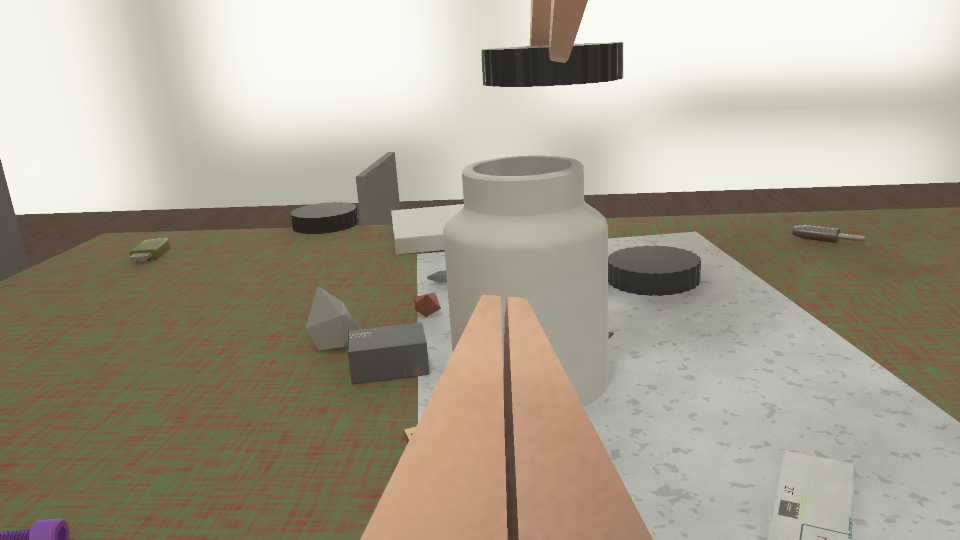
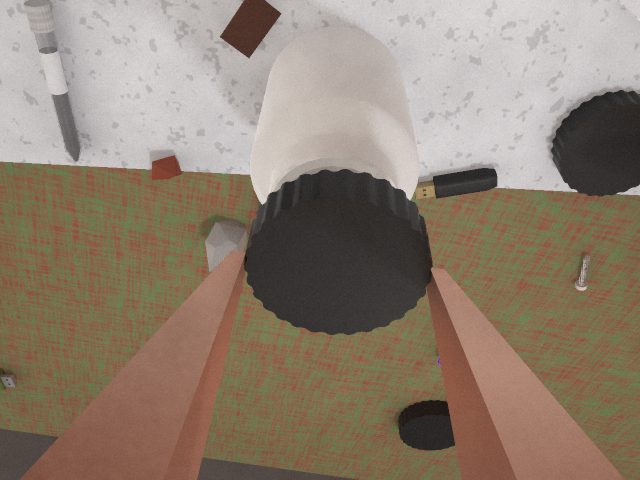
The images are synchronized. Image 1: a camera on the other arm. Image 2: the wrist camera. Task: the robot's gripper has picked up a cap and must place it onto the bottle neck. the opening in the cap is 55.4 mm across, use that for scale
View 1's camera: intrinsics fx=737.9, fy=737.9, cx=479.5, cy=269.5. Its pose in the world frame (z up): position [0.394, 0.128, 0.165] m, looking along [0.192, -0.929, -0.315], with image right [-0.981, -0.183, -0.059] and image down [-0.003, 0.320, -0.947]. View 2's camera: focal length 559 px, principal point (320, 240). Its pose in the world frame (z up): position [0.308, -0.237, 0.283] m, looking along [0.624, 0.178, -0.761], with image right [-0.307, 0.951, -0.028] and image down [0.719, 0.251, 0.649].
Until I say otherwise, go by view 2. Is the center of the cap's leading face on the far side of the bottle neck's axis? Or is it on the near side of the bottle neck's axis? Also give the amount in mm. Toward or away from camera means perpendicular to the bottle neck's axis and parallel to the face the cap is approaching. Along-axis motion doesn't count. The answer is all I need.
Near side, 14.2 mm
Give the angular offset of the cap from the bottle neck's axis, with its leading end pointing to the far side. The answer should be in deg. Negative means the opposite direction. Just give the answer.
0.5
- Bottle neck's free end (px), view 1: (522, 166)
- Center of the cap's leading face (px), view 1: (552, 81)
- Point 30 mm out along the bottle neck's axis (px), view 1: (519, 96)
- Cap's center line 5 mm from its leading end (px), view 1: (552, 69)
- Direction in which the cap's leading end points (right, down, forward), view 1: [0.05, 0.95, 0.30]
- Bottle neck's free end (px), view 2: (333, 212)
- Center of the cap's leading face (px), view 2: (338, 243)
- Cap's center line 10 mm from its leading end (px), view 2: (337, 263)
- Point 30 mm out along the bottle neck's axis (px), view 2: (332, 263)
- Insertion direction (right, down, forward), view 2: [0.03, -0.65, 0.76]
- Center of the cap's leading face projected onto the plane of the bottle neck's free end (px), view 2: (338, 183)
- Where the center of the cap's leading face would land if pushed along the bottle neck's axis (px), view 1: (554, 164)
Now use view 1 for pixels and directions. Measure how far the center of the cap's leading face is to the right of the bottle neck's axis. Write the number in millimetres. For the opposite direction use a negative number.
14.3
